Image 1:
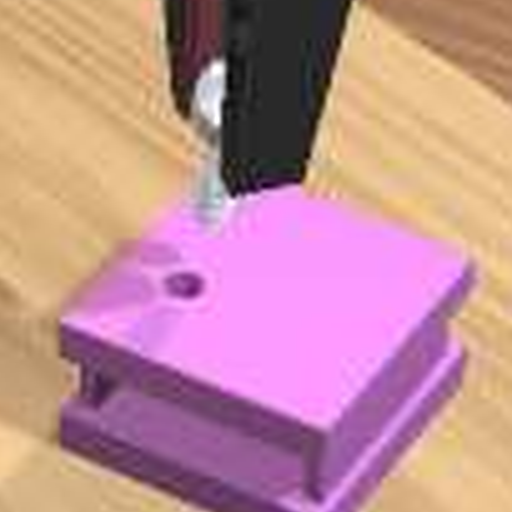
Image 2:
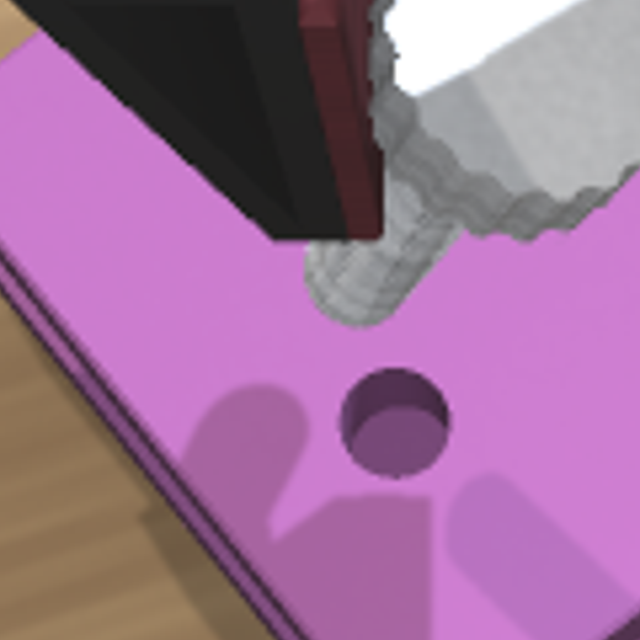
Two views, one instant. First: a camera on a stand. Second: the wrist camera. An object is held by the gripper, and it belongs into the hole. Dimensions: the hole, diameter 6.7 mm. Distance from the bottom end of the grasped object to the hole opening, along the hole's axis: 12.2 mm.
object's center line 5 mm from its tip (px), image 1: (214, 196)
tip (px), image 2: (352, 277)
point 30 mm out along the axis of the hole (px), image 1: (189, 135)
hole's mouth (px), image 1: (183, 285)
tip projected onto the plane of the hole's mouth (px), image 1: (206, 273)
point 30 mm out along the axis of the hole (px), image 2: (352, 242)
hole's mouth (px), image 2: (394, 423)
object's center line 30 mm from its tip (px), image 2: (516, 69)

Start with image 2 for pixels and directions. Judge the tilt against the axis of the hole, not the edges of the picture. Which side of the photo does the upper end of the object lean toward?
The right.

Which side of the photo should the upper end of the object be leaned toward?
The left.
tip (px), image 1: (209, 214)

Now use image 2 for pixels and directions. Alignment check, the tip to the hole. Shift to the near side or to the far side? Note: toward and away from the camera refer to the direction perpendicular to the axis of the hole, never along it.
near side
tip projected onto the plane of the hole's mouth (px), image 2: (369, 348)

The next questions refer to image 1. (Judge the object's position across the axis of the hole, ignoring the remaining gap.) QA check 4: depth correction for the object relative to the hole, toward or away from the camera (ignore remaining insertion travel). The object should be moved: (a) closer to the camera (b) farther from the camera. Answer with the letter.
a

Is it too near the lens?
No
